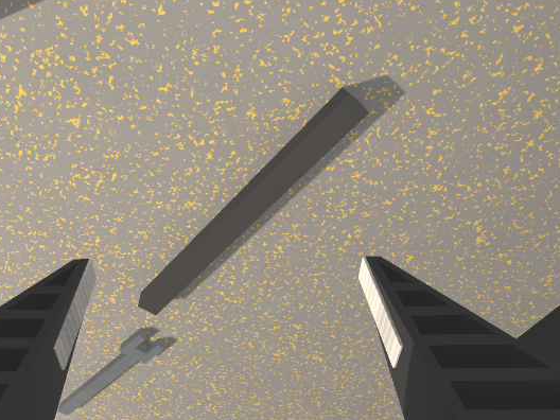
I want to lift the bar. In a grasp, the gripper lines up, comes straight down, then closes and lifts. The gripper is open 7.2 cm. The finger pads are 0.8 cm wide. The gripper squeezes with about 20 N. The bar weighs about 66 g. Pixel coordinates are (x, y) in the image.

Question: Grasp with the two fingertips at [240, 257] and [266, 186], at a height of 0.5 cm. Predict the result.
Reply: A finger hits the bar on the way in.
